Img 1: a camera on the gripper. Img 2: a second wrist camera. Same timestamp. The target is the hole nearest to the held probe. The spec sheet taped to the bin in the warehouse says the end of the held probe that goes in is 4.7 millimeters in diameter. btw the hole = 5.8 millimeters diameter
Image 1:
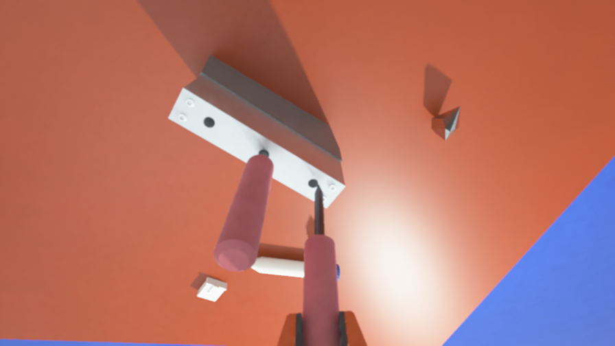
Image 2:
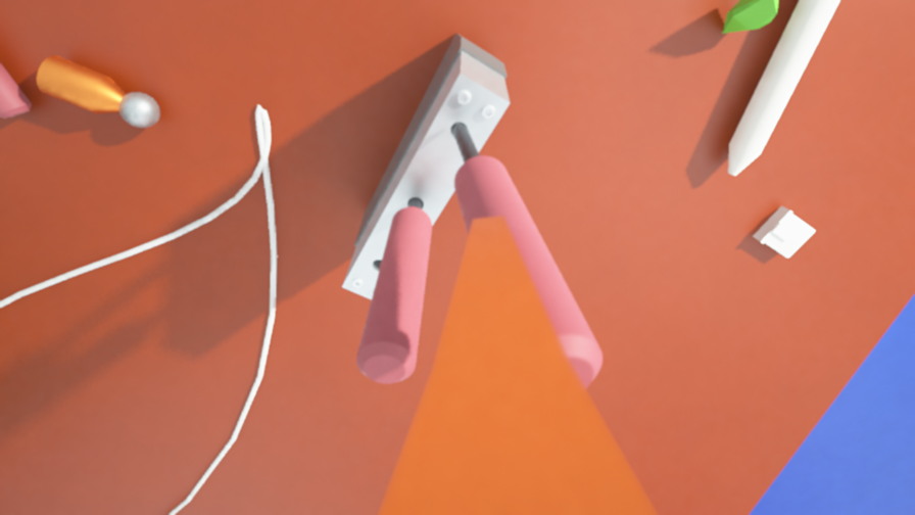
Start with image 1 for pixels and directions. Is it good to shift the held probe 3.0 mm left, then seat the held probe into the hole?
Not yet. Swing the held probe's back end 9.1 deg towards the camera, pivoting on its tip. Then make that move, and guide it straight in.
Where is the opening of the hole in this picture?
(313, 183)
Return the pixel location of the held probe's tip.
(318, 184)
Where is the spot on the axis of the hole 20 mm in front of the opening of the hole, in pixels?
(313, 204)
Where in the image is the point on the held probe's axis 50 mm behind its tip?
(320, 263)
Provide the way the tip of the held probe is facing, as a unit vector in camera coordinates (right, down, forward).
[0.01, -0.61, 0.79]
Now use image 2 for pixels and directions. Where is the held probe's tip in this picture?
(457, 123)
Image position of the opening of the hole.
(459, 130)
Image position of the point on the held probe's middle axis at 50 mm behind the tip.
(488, 200)
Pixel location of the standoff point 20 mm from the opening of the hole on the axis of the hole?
(457, 156)
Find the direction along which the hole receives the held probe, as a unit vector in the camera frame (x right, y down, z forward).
[0.01, -0.58, 0.82]
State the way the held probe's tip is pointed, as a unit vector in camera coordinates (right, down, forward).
[-0.15, -0.57, 0.81]
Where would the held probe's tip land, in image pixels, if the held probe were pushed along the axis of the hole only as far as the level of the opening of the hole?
(457, 121)
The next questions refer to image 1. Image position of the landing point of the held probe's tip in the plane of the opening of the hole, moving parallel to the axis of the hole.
(318, 183)
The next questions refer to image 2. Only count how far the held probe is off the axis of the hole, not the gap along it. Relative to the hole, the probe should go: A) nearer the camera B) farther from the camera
B
